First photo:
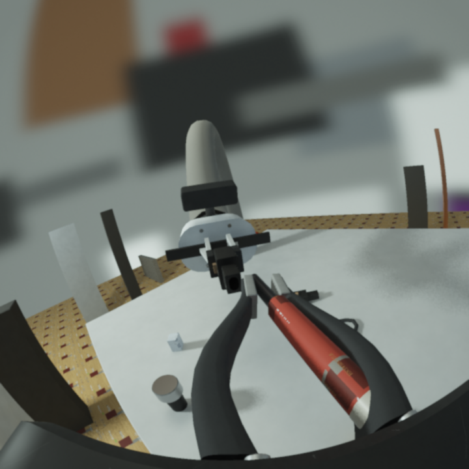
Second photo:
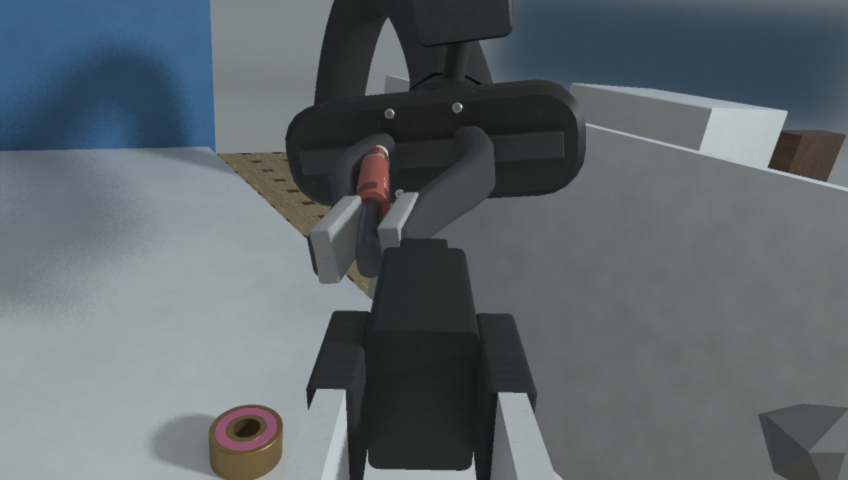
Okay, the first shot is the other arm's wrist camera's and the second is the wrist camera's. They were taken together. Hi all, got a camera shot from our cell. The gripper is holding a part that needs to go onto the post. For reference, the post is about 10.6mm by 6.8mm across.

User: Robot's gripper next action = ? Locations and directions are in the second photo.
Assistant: Swing the part's back end 5° to the right, pivoting on its leading end. Twist it 7° anticlockwise, as seen from its back end. Shift the part 14.4 mm to the left and 1.1 mm nearer to the camera. Then push it straight on.

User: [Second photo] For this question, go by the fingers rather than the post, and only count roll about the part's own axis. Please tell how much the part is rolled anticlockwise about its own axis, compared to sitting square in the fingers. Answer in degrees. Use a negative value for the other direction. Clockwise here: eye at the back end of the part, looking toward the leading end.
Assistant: 0
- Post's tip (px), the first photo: (253, 280)
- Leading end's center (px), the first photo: (234, 283)
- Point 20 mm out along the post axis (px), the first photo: (245, 271)
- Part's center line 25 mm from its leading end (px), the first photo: (229, 271)
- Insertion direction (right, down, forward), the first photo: [0.25, 0.18, -0.95]
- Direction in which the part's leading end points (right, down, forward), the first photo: [0.18, 0.19, -0.97]
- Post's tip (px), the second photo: (368, 260)
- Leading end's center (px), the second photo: (424, 265)
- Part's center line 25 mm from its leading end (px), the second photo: (423, 313)
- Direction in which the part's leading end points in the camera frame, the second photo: [0.01, -0.37, 0.93]
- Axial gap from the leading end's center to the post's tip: 3.1 mm
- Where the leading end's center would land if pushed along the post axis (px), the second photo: (423, 261)
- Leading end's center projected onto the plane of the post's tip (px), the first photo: (235, 285)

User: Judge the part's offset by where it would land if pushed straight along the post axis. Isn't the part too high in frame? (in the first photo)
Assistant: No

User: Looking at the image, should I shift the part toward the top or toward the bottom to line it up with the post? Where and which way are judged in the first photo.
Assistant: Shift it toward the top of the image.
